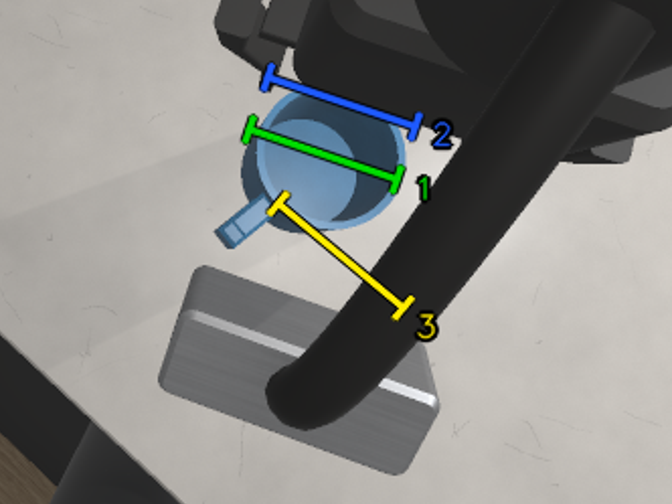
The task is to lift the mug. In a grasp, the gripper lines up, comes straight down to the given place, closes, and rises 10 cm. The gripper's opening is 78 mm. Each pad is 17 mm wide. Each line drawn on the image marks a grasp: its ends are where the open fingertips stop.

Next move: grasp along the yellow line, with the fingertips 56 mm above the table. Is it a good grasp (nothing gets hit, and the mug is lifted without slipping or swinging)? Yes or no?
No
